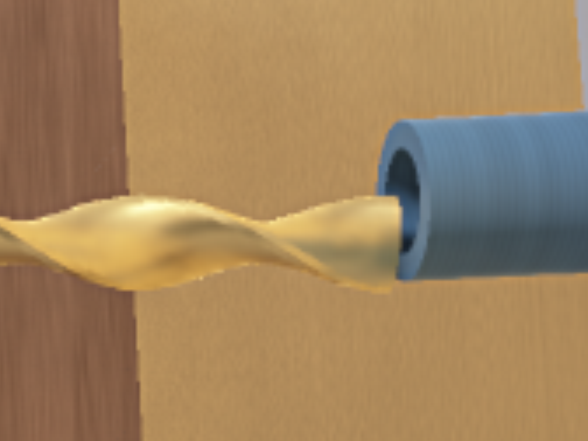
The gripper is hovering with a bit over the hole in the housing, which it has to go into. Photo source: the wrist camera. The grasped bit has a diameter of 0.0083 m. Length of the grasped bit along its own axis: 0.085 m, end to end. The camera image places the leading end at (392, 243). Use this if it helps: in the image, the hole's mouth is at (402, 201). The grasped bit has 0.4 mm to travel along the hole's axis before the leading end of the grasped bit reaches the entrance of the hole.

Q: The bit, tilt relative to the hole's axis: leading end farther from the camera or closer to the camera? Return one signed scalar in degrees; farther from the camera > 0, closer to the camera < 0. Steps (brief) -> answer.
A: If it were straight, the bit would be seen about 72° from end-on
It's seen about 71° from end-on
Its tail end leans 72 - 71 = 1° closer to the camera, so its leading end points farther from the camera
=> 1
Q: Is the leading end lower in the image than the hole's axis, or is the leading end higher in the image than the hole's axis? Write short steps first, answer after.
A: Leading end at (392, 243), hole at (402, 201)
Gap along the axis ≈ 0.4 mm
Pushed straight in, it lands at (397, 243)
Its miss has a component of 42.3 px down in the image
Scale that way ≈ 11.71 px/mm
Offset = 42.3 / 11.71 = 3.6 mm
=> lower
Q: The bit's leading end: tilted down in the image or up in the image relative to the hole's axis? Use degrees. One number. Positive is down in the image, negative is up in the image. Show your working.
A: Leading end at (392, 243)
30 mm back along its center line: (43, 242)
If it were straight, that would be at (42, 260)
The difference has a component of 17.4 px up in the image
At about 11.56 px/mm, that's 17.4 / 11.56 = 1.5 mm
Its tail end leans asin(1.5 / 30) = 3° that way, so its leading end points down in the image
=> 3
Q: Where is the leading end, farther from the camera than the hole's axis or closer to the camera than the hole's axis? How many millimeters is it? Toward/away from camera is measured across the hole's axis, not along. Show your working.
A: Leading end at (392, 243), hole at (402, 201)
Gap along the axis ≈ 0.4 mm
Pushed straight in, it lands at (397, 243)
Its miss has a component of 6.1 px farther from the camera
Scale that way ≈ 3.85 px/mm
Offset = 6.1 / 3.85 = 1.6 mm
=> farther, 1.6 mm
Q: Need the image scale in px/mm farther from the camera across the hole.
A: 3.9
